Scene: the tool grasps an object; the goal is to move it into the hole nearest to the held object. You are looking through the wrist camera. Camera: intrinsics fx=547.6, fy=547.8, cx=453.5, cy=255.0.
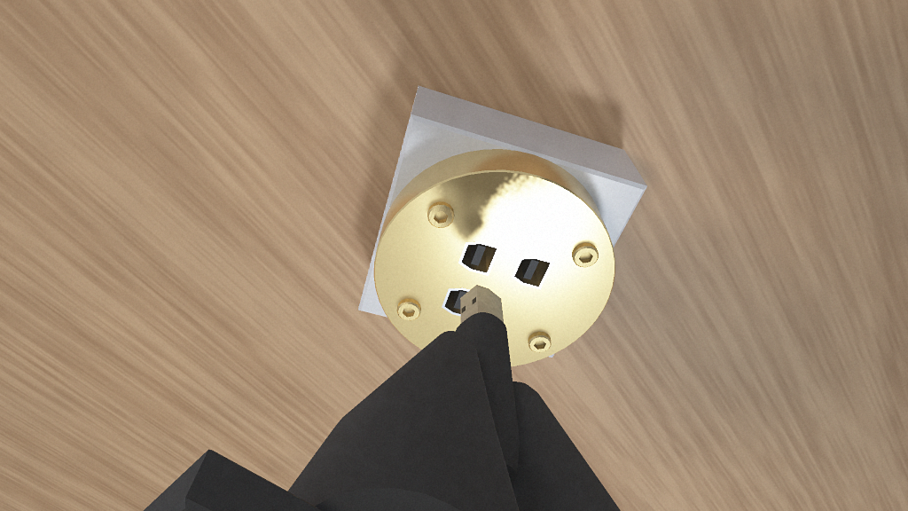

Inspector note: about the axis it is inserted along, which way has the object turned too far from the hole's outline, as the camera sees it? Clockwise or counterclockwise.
clockwise
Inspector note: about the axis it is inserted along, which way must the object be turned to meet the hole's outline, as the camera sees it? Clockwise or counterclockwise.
counterclockwise
